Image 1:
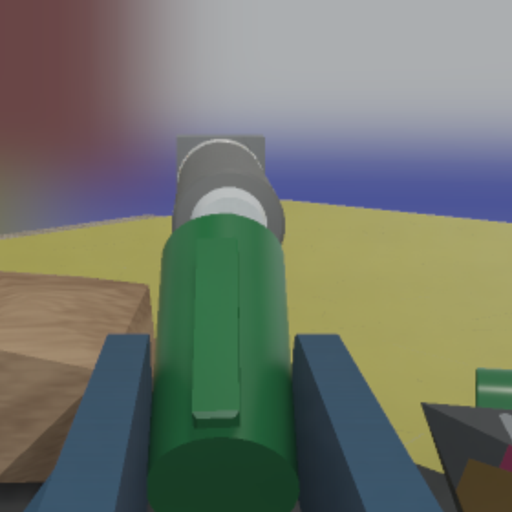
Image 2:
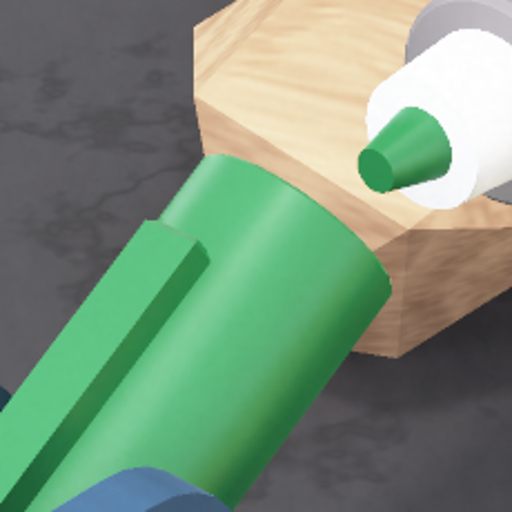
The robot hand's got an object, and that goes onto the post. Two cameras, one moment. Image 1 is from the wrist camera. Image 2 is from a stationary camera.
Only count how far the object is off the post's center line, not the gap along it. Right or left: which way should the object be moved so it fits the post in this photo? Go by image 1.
right
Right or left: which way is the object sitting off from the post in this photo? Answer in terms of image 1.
left
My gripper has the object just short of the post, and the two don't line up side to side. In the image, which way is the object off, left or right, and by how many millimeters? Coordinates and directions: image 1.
Left, 1.3 mm
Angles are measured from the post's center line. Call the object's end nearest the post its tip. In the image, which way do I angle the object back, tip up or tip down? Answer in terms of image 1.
Tip down
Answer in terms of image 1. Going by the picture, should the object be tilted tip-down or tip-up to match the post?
tip-down
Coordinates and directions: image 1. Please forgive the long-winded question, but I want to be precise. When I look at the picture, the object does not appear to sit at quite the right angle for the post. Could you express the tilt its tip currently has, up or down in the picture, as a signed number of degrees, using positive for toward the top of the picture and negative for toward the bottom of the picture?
+31°
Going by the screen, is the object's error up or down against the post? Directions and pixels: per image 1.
The error is down on the screen.
